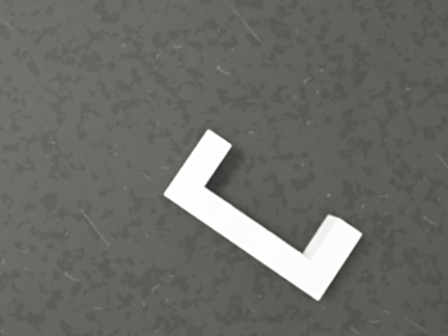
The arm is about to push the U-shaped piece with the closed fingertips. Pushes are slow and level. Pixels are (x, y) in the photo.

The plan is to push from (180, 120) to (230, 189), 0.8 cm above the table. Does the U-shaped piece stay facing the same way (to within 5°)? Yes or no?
Yes

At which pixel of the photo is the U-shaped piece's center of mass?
(254, 221)

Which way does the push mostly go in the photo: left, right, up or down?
down
